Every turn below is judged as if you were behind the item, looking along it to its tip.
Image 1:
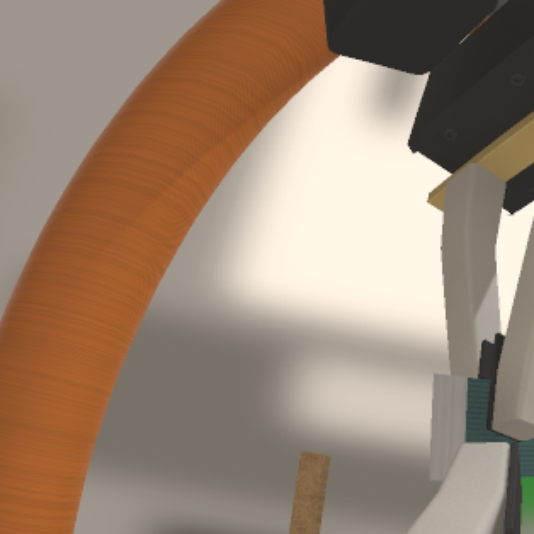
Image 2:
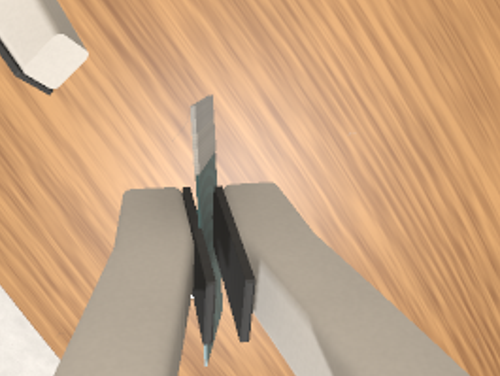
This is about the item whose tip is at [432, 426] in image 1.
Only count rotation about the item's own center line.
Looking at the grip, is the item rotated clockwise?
no
